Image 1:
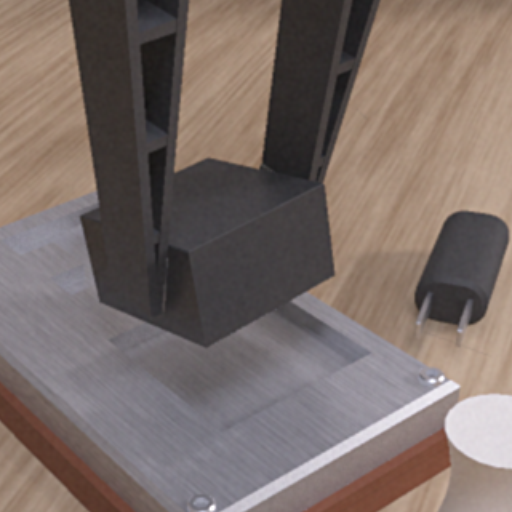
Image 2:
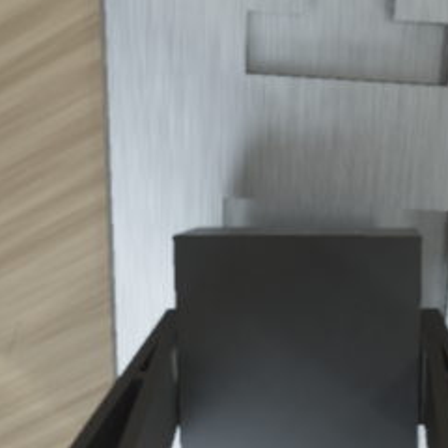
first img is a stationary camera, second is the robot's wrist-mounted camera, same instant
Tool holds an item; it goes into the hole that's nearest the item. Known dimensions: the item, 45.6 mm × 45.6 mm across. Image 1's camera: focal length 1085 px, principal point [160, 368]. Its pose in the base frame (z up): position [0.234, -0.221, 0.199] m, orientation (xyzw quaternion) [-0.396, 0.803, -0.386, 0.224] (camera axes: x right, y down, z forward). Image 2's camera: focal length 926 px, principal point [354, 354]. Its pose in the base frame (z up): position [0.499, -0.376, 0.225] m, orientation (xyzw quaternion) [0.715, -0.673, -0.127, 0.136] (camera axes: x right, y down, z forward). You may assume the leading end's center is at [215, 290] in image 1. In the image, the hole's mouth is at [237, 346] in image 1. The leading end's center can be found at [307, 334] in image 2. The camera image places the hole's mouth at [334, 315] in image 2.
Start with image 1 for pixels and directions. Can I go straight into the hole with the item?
Not yet. Tilt the item's tail end 7.6 degrees right and 7.0 degrees toward the camera, pivoting on its leading end. Twist it 3.5 degrees clockwise, as seen from its tail end. Move the item 0.006 m right. Then slide it straight in.
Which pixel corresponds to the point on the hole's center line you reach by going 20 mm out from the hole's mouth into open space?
[236, 286]
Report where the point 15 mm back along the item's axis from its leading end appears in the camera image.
[206, 239]
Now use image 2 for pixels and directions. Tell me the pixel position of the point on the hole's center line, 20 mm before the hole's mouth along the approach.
[332, 346]
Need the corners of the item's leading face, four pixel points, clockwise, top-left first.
[198, 226], [415, 227], [412, 437], [204, 436]
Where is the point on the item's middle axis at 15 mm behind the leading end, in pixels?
[302, 347]
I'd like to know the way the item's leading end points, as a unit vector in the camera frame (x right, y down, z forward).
[0.02, -0.19, 0.98]
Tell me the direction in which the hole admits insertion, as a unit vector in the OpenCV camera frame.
[0.00, -0.37, 0.93]
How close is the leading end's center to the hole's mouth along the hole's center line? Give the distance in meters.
0.020 m
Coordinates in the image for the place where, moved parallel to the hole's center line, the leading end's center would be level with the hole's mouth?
[311, 304]
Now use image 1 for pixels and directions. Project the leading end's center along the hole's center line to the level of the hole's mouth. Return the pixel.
[216, 349]
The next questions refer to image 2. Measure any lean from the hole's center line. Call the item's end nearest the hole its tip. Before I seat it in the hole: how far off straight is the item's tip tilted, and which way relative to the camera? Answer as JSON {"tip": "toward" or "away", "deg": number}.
{"tip": "away", "deg": 10.1}
